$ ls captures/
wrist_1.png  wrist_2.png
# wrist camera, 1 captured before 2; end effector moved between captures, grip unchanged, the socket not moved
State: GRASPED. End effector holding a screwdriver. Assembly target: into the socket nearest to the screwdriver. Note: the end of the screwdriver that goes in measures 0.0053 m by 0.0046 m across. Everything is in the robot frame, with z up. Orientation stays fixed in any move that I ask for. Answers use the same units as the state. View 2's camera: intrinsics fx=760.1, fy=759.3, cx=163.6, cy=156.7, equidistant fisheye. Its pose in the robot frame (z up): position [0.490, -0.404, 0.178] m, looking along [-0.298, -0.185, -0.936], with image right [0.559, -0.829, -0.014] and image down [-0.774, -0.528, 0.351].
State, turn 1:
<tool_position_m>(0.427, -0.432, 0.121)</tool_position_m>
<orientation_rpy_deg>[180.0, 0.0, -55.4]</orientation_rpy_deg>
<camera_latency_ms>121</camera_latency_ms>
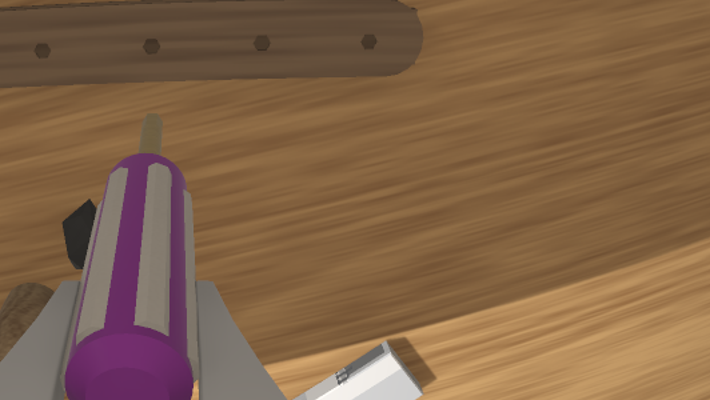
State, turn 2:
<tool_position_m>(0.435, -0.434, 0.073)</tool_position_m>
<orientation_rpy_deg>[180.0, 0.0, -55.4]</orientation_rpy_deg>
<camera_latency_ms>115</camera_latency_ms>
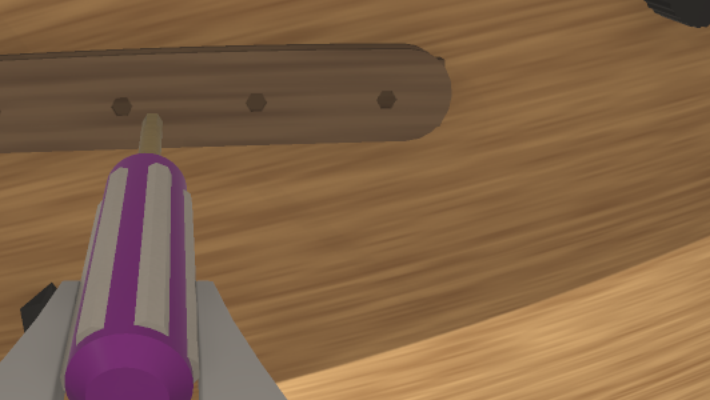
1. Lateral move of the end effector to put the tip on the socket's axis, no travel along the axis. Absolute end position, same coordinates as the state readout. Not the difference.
(0.432, -0.426, 0.073)
